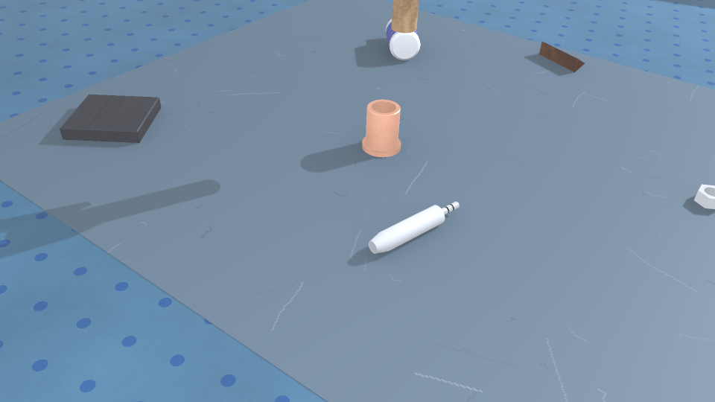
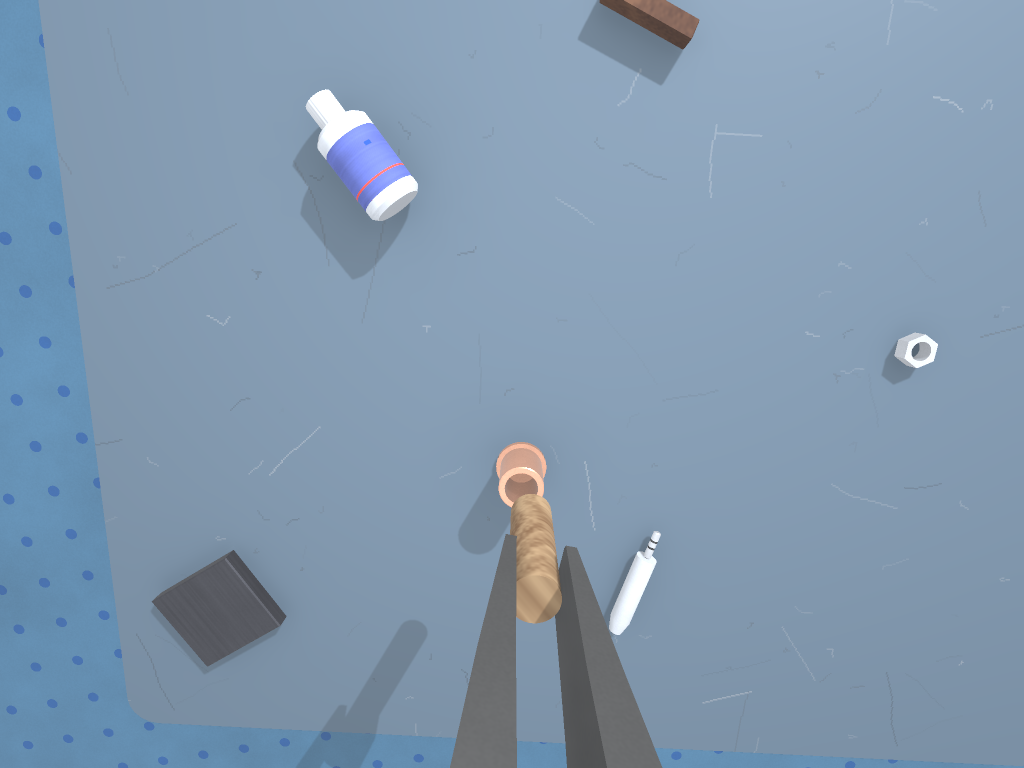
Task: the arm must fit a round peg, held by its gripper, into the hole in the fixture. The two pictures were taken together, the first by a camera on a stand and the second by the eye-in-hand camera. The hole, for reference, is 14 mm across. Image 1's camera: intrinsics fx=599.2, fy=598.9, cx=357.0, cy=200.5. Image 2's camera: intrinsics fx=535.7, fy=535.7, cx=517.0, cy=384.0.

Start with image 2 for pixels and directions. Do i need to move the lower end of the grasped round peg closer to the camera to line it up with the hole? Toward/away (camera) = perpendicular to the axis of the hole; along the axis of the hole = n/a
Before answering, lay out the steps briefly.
Image 2: leading end at (531, 512), hole at (521, 488)
Image 1: leading end at (403, 28), hole at (383, 107)
Let g be the gap along the axis, d the offset away from image 2's camera, and s the offset to the right in image 2
s ≈ 3.4 mm
In image 2 it looks 7.8 mm out along the axis: 0.41 g + 0.91 d - 0.02 s = 7.8
In image 1 it looks 42.3 mm out along the axis: 0.88 g - 0.42 d - 0.22 s = 42.3
Solving: g = 43.7 mm, d = -11.0 mm
Answer: No

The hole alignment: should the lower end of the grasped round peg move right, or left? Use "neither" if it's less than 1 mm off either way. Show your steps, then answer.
Leading end at (531, 512), hole at (521, 488)
Gap along the axis ≈ 43.7 mm
Pushed straight in, it lands at (528, 464)
Its miss has a component of 8.2 px right
Scale that way ≈ 2.4 px/mm
Offset = 8.2 / 2.4 = 3.4 mm
Answer: Left
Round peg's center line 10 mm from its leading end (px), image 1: (405, 9)
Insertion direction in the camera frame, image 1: [-0.03, 0.80, 0.60]
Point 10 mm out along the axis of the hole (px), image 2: (521, 499)
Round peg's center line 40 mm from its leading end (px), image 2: (534, 582)
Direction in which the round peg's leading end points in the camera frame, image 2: [0.00, -0.22, 0.97]
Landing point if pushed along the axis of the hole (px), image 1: (398, 101)
